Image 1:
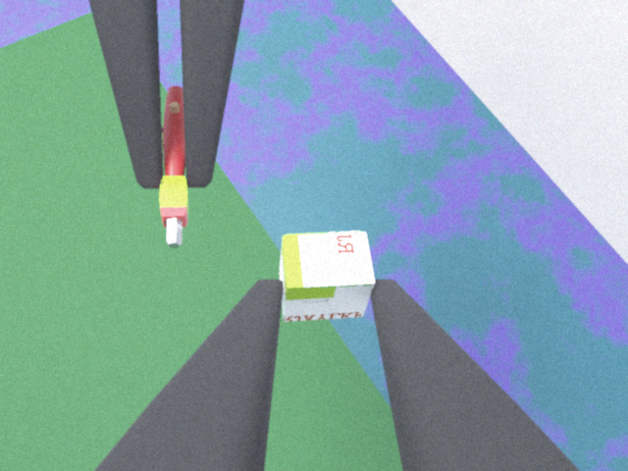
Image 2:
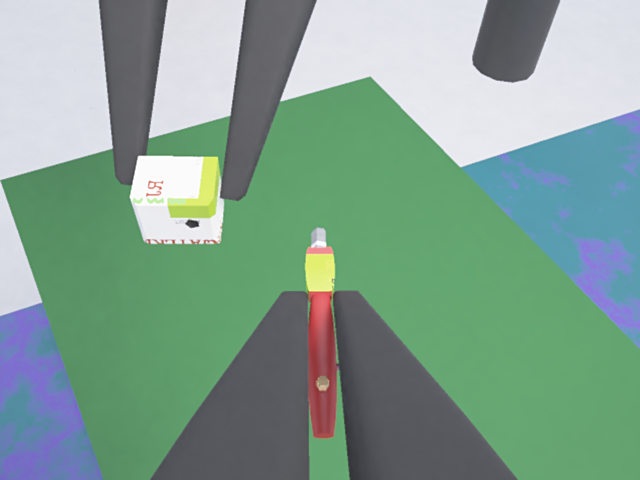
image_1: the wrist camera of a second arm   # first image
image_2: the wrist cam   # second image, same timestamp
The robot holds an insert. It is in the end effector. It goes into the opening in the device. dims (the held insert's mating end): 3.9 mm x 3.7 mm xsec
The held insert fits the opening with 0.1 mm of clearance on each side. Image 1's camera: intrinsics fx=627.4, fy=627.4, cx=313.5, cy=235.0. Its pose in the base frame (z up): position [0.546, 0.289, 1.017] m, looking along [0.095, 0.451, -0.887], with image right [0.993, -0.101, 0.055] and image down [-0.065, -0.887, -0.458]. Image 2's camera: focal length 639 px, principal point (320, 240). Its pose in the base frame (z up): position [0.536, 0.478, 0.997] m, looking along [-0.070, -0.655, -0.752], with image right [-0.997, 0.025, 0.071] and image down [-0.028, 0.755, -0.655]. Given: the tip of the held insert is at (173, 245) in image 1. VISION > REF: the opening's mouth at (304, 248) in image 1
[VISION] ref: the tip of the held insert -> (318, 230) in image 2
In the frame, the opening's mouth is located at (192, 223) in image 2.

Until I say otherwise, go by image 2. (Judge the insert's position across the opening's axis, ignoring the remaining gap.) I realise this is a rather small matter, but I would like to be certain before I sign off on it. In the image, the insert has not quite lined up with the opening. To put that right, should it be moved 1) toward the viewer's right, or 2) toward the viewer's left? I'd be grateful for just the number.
2
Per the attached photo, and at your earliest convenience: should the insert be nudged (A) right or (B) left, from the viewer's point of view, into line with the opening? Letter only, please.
B
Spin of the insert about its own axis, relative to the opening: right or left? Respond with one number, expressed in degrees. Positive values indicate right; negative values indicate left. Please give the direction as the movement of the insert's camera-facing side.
-1
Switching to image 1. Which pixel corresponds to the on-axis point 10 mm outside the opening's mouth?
(301, 217)
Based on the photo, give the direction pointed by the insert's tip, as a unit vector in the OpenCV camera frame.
[0.11, 0.85, -0.52]
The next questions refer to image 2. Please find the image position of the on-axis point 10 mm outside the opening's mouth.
(188, 254)
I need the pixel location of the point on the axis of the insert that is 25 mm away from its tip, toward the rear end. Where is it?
(320, 312)
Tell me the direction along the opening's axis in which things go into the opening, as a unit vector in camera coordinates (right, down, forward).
[-0.02, -0.80, 0.59]
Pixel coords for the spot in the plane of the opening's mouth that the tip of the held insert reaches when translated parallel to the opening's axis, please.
(318, 223)
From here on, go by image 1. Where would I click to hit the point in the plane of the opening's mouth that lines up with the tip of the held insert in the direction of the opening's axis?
(173, 254)
